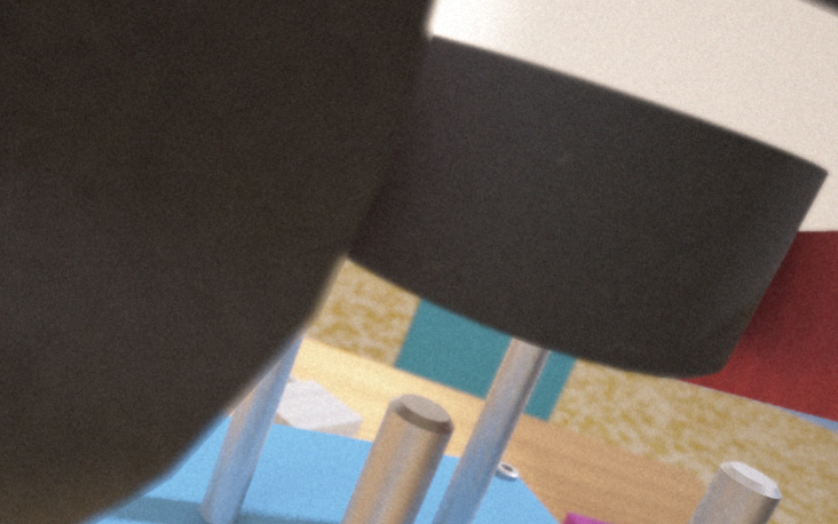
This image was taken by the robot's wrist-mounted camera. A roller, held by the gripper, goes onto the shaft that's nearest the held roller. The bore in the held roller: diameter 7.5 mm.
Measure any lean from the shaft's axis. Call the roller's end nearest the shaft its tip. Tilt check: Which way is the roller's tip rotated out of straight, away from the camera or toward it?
The tip is rotated 2.4° away from the camera.
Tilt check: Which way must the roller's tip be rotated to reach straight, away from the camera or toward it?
The tip must be rotated 2.4° toward the camera.
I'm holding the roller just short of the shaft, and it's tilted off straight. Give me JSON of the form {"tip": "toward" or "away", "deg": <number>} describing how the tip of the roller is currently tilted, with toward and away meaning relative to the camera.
{"tip": "away", "deg": 2.4}
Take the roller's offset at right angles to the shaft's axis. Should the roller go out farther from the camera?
No
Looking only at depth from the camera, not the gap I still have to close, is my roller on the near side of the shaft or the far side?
It's on the far side.
